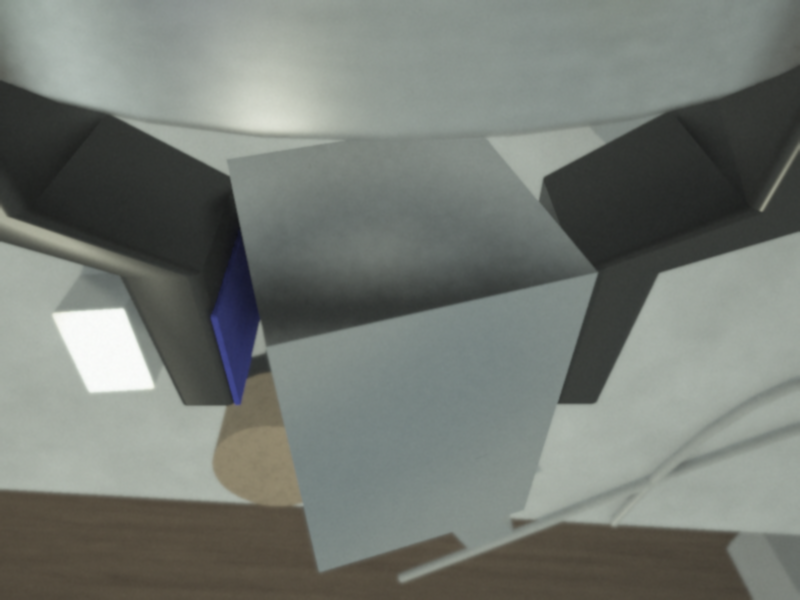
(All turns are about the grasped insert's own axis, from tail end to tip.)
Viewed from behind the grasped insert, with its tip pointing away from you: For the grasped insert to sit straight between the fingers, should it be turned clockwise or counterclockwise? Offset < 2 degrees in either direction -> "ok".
Clockwise

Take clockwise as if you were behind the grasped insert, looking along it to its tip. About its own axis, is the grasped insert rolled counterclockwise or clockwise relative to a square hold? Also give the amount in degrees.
Counterclockwise, 17 degrees
